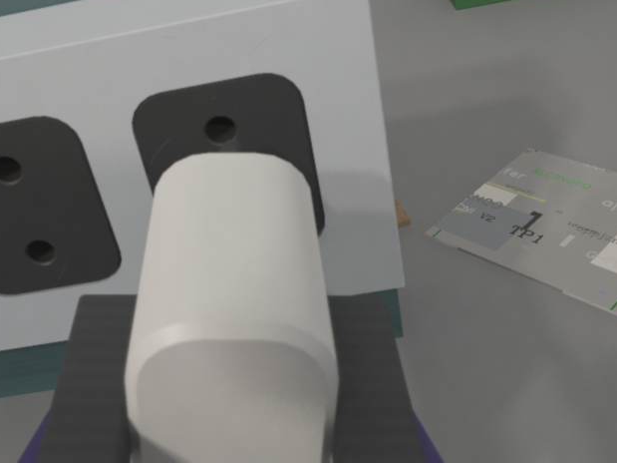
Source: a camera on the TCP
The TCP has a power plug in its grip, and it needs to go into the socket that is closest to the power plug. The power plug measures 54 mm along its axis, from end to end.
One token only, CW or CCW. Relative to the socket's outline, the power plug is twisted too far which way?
CW
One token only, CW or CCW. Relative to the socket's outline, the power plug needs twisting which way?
CCW
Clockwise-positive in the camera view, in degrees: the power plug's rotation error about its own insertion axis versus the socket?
12°
